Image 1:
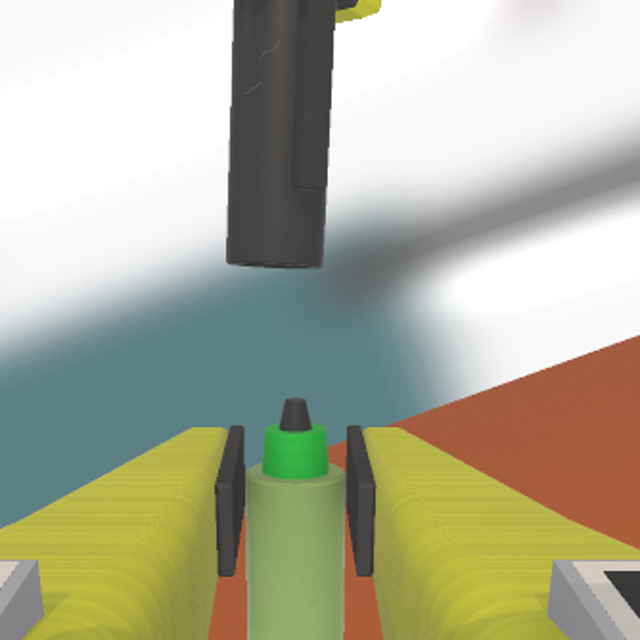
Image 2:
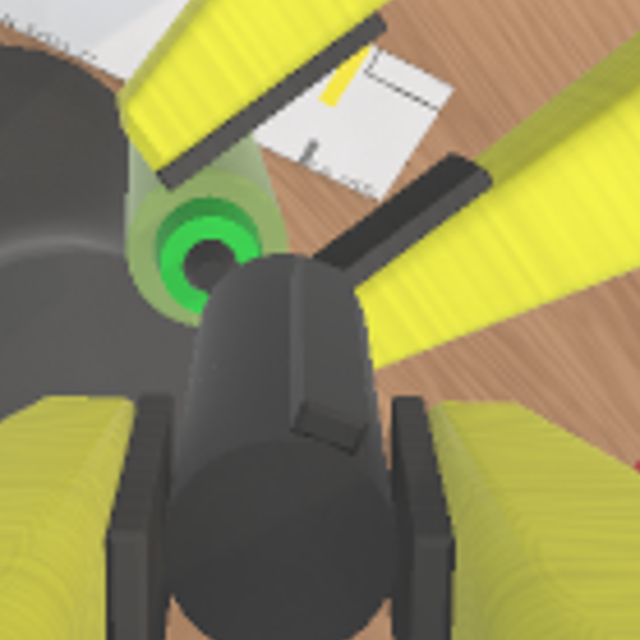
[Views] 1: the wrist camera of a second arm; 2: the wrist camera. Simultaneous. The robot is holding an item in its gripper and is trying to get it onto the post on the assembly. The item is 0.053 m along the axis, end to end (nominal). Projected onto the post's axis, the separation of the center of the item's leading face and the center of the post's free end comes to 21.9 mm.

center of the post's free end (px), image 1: (295,399)
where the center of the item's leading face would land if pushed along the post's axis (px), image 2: (267,277)
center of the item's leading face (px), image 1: (274,266)
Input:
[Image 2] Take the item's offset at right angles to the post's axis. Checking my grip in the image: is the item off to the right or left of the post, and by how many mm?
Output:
Right, 5.5 mm
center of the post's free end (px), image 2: (212,277)
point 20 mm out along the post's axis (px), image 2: (220,329)
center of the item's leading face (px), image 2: (282,335)
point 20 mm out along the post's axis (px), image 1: (295,278)
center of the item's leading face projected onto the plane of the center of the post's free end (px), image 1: (275,404)
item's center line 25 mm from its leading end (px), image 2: (281,419)
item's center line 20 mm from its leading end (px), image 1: (279,131)
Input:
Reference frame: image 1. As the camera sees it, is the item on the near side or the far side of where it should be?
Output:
the near side
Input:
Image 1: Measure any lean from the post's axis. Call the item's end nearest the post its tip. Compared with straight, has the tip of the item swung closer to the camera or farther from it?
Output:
closer
